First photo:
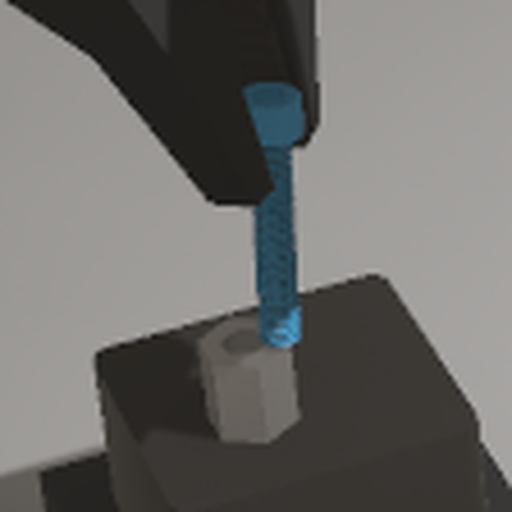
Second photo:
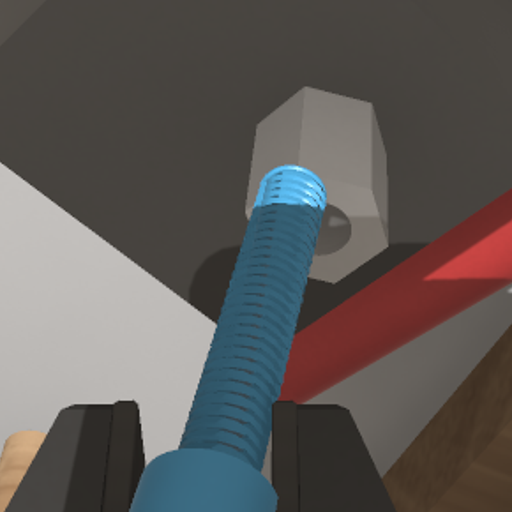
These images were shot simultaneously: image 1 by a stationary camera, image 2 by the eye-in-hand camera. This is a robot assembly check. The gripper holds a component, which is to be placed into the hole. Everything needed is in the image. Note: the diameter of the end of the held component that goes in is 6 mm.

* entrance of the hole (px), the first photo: [244, 342]
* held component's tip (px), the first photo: [279, 337]
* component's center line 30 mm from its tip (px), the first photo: [270, 151]
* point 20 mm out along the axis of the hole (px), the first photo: [229, 227]
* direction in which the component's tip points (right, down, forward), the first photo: [-0.03, 0.88, 0.47]
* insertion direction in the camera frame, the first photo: [0.01, 0.83, 0.56]
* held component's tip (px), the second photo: [294, 190]
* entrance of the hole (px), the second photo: [316, 229]
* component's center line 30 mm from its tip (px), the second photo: [219, 459]
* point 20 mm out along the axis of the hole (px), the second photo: [306, 397]
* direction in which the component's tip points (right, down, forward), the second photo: [0.19, -0.55, 0.81]
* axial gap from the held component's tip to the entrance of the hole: 0.5 mm
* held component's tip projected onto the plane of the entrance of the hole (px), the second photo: [294, 187]
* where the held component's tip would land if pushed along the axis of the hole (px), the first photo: [280, 340]
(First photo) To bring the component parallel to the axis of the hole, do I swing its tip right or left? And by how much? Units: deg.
right, 4 deg
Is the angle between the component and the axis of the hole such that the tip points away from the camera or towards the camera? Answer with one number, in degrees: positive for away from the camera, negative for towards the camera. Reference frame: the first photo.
-5
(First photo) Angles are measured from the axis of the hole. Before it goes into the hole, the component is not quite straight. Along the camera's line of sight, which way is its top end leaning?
Away from the camera
